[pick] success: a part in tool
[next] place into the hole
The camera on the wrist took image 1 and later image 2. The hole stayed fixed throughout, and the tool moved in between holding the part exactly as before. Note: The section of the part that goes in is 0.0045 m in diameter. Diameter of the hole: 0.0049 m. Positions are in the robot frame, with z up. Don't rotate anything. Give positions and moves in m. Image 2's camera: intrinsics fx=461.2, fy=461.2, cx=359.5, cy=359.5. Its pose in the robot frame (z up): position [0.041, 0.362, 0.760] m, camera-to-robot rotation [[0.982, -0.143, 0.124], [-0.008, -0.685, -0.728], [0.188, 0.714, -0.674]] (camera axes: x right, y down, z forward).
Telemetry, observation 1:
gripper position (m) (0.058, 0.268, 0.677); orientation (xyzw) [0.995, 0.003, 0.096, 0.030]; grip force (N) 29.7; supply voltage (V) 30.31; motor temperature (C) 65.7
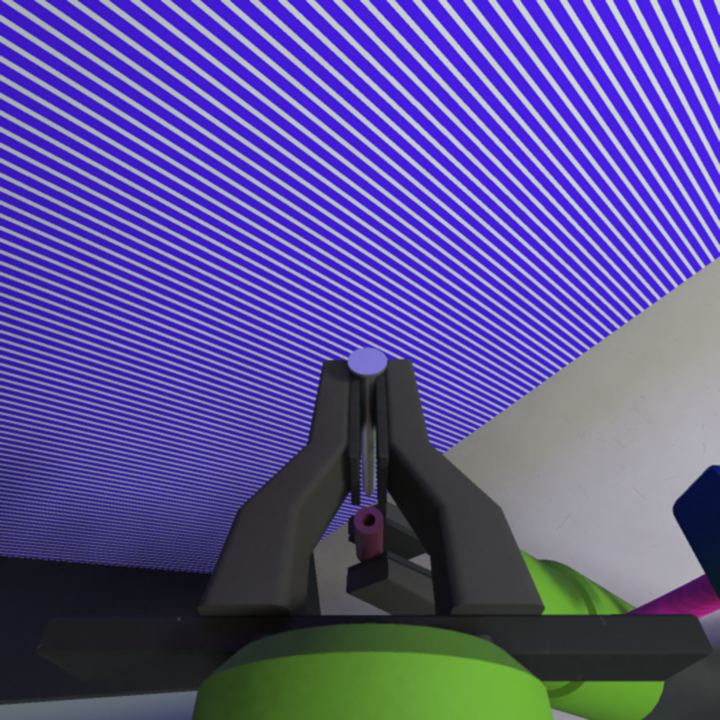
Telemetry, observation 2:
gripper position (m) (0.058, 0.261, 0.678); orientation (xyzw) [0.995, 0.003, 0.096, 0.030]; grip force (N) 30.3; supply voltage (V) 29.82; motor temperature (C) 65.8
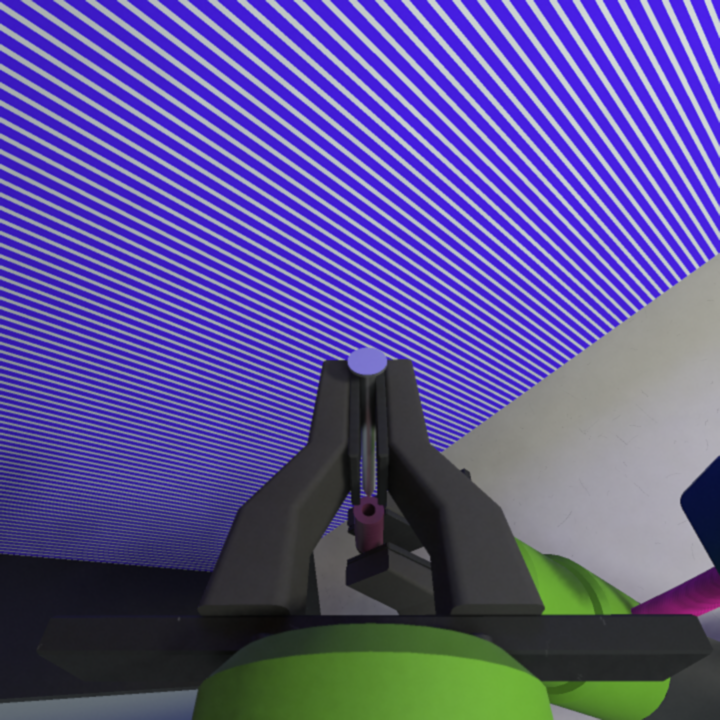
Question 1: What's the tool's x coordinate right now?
0.058
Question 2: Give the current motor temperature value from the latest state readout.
65.8 C
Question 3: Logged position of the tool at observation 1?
(0.058, 0.268, 0.677)
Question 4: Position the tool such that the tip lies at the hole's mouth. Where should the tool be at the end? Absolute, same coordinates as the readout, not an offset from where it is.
(0.057, 0.259, 0.682)
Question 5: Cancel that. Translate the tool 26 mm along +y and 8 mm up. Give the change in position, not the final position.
(0.000, 0.026, 0.008)
